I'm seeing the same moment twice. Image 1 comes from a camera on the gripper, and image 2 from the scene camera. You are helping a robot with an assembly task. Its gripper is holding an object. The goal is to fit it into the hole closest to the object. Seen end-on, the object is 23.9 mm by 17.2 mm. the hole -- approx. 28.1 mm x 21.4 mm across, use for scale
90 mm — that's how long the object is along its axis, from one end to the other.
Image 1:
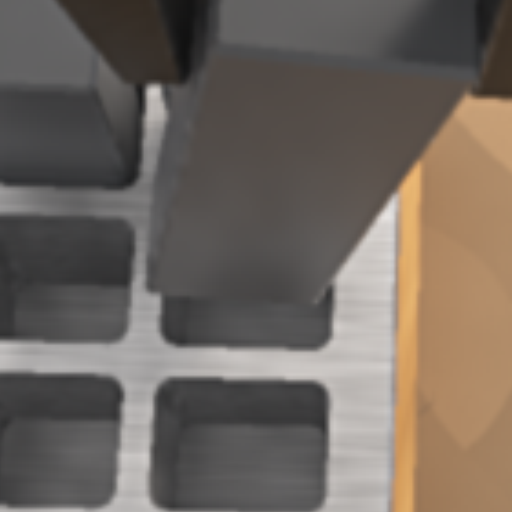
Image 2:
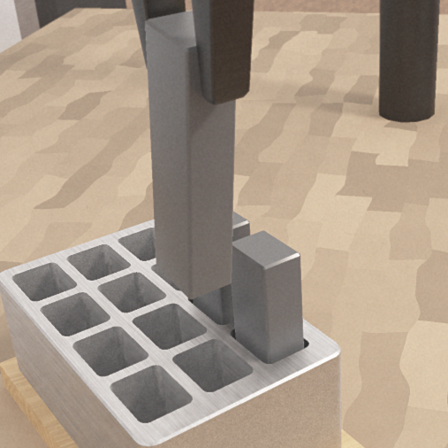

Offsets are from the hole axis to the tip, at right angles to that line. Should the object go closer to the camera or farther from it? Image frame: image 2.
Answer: Farther
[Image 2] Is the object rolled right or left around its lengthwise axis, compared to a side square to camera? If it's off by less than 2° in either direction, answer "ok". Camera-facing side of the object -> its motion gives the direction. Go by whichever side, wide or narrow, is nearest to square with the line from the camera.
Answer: right
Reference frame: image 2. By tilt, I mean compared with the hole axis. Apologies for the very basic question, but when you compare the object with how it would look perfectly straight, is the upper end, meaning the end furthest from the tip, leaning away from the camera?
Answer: No
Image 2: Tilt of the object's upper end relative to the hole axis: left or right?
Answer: right
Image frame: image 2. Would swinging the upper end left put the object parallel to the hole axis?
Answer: yes
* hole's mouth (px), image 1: (248, 284)
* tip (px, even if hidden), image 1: (235, 241)
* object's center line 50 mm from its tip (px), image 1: (286, 123)
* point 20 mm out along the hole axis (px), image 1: (243, 253)
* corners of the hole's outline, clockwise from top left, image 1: (166, 219), (336, 225), (332, 351), (157, 346)
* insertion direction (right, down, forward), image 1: [-0.07, 0.30, 0.95]
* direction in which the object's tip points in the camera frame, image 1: [-0.23, 0.29, 0.93]
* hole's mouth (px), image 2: (212, 364)
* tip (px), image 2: (193, 274)
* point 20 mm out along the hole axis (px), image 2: (207, 320)
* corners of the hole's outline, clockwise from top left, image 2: (169, 357), (216, 336), (257, 371), (207, 394)
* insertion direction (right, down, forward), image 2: [0.04, 0.86, 0.50]
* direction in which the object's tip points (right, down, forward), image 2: [-0.06, 0.79, 0.61]
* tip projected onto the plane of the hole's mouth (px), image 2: (203, 368)
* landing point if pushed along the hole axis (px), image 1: (248, 307)
